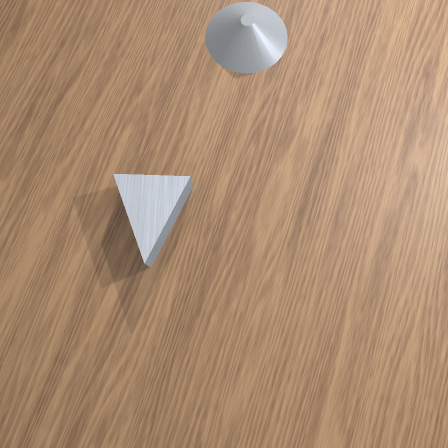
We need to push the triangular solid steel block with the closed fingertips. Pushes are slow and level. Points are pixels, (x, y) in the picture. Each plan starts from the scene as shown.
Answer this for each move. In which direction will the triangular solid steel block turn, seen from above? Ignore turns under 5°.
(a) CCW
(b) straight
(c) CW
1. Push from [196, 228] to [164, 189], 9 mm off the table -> a
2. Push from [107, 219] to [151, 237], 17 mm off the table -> a
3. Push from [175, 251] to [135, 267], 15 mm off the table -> c
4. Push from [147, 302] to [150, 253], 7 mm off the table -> b
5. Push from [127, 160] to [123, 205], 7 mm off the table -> a
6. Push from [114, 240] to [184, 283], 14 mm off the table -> a
